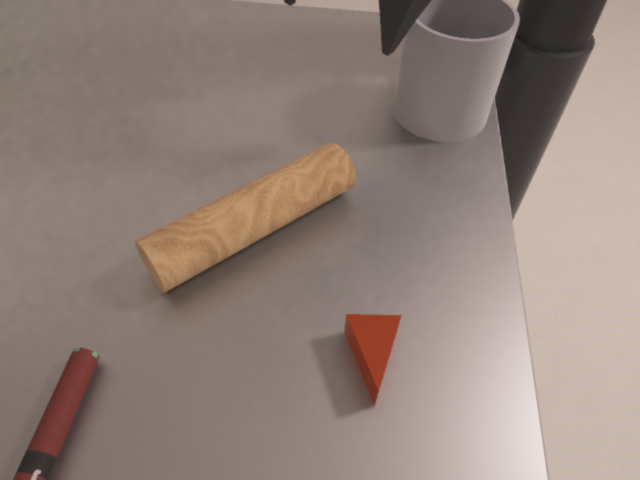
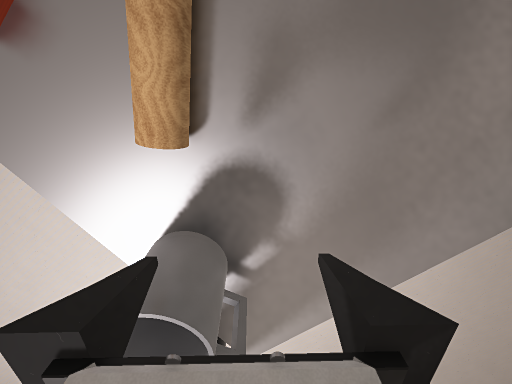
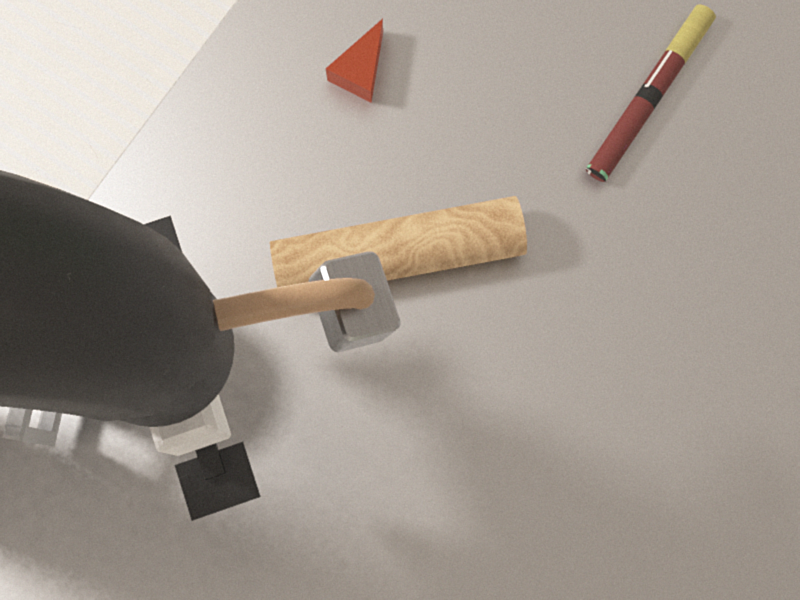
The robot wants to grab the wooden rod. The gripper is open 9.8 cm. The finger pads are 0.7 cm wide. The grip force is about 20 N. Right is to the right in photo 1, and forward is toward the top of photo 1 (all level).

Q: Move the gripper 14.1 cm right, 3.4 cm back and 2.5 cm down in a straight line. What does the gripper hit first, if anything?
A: The mug
